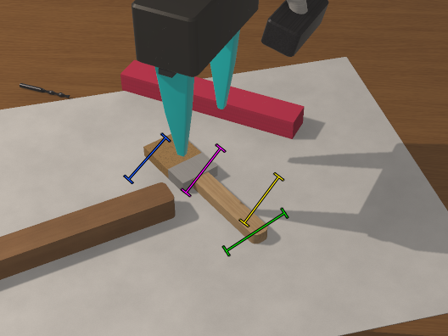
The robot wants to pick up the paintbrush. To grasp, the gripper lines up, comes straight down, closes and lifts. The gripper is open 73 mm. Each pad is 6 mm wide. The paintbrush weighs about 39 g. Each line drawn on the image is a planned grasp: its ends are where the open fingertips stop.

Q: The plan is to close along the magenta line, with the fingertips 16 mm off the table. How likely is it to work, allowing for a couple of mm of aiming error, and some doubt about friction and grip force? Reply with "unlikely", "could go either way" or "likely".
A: unlikely
